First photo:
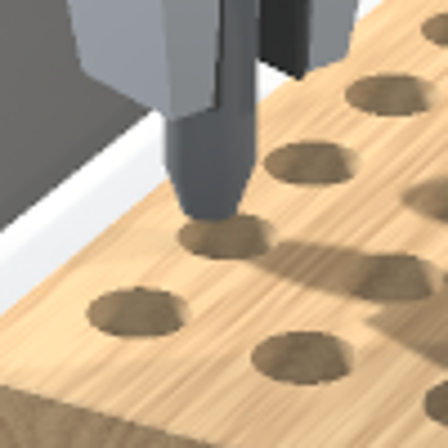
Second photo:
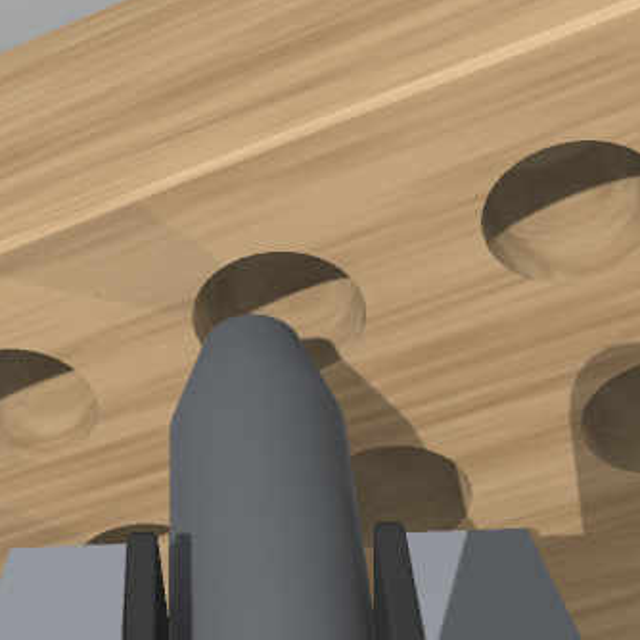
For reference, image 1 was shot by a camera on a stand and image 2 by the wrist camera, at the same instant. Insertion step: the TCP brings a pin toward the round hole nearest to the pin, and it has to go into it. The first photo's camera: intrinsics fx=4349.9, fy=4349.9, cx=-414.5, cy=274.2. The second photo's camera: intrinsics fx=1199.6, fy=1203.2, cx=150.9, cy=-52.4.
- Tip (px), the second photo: (252,350)
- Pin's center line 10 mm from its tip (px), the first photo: (210,138)
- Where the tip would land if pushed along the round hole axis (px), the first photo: (209,237)
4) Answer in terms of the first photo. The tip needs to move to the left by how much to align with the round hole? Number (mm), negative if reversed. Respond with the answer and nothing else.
-2.4
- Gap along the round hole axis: 4.2 mm
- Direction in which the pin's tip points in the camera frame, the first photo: [0.06, 0.88, 0.47]
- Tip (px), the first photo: (209,208)
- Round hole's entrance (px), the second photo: (278,317)
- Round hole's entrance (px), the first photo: (228,236)
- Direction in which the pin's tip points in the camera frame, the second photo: [0.02, -0.48, 0.88]
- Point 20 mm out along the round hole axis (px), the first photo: (228,95)
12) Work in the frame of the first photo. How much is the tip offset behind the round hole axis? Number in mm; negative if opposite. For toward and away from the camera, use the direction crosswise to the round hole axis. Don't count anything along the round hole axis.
-0.4
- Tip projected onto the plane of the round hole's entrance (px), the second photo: (249,306)
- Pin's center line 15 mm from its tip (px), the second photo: (265,541)
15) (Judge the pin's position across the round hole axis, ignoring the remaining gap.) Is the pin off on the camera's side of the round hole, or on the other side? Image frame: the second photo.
the camera's side
